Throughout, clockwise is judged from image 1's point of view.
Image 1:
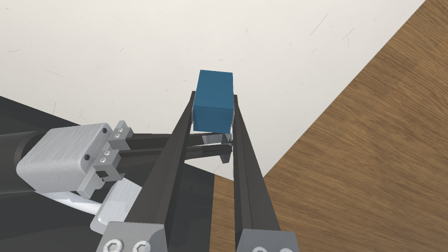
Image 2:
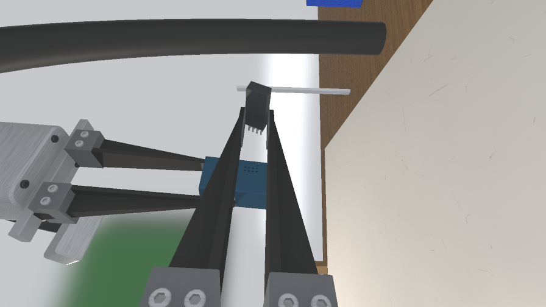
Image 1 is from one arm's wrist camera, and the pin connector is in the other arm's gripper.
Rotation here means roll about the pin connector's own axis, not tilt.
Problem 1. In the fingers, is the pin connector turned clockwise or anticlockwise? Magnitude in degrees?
Anticlockwise, 20 degrees
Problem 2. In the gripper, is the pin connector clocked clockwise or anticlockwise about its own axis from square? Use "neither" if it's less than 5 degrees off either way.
Anticlockwise
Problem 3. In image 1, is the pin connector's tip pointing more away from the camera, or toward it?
Toward
